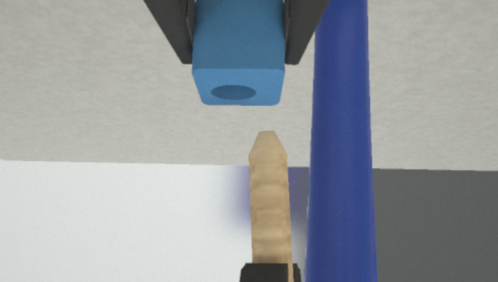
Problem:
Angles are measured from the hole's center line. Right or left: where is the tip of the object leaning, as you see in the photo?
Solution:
left

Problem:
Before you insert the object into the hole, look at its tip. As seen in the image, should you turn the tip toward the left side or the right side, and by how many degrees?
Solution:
The right side, 3 degrees

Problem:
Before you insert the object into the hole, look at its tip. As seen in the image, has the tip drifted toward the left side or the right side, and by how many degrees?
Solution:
The left side, 3 degrees

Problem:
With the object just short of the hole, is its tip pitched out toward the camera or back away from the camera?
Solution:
Out toward the camera

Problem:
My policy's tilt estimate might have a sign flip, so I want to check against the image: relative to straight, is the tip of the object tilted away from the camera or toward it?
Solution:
The tip is tilted toward the camera.

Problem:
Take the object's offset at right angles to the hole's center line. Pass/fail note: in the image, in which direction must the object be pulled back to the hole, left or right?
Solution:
Left

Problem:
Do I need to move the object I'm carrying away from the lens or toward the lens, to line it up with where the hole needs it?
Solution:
I need to move it toward the lens.

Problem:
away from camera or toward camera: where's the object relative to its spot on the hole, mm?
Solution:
away from camera, 3.4 mm
